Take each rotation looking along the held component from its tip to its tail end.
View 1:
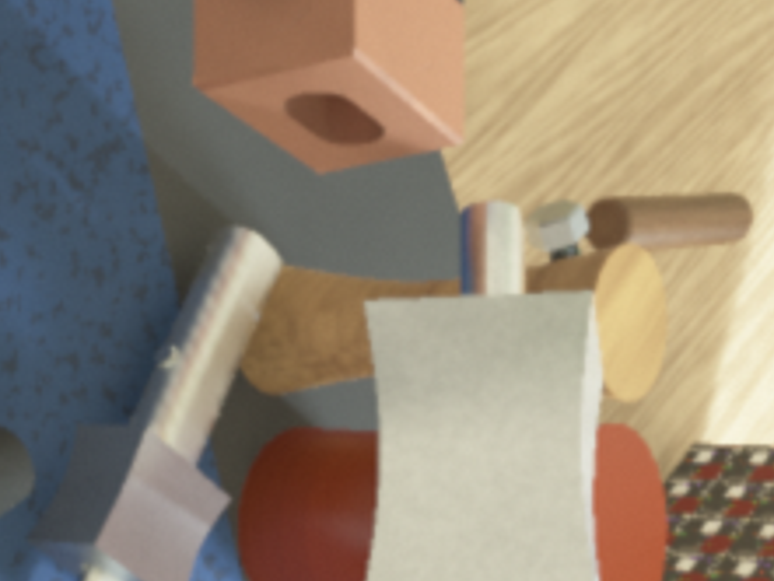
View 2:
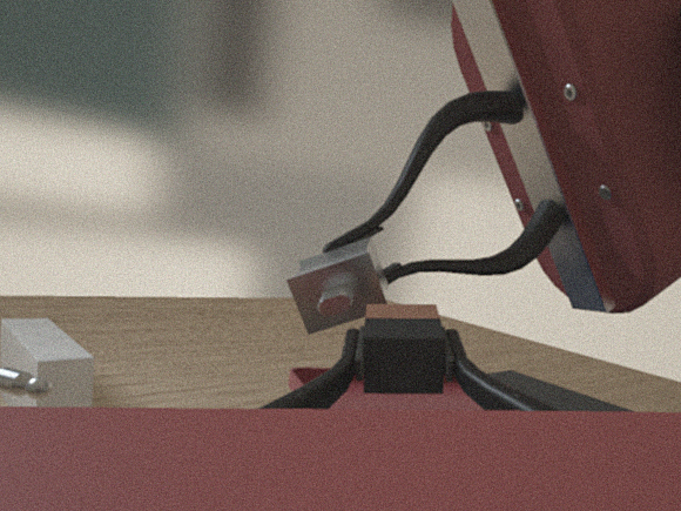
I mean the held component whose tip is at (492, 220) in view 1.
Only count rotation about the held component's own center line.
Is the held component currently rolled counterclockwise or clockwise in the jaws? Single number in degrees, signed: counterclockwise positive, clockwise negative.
-7
